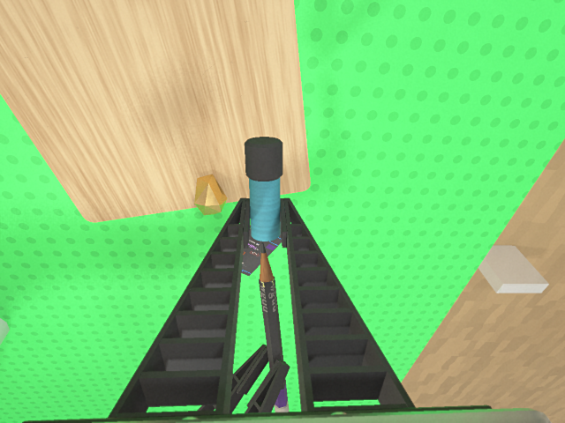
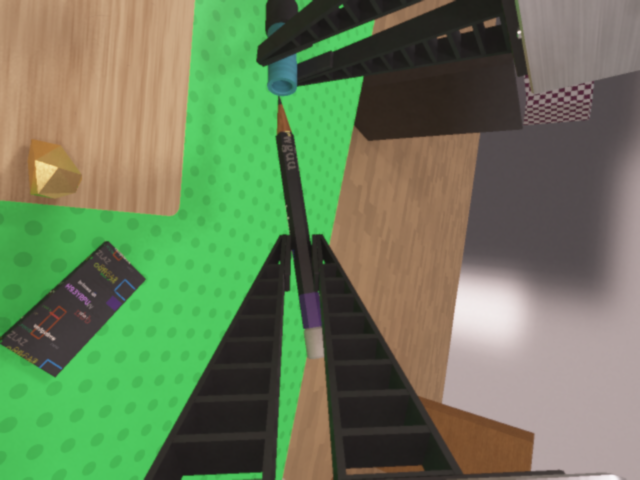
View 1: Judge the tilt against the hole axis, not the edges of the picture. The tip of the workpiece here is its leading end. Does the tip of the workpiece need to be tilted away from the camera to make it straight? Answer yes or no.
no
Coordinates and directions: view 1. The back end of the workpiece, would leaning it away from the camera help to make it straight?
Yes
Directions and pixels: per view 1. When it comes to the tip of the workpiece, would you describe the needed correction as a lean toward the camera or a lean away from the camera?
Toward
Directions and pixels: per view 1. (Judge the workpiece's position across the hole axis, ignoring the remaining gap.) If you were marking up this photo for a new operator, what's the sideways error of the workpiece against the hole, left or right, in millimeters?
Left, 2.0 mm
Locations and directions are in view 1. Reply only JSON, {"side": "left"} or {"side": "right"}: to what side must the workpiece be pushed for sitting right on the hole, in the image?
{"side": "right"}
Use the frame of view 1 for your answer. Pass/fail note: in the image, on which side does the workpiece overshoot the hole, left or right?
Left
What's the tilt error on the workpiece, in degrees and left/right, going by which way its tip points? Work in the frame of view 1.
5° left
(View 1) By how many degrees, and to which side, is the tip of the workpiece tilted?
5° to the left
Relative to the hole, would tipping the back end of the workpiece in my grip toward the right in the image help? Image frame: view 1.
No
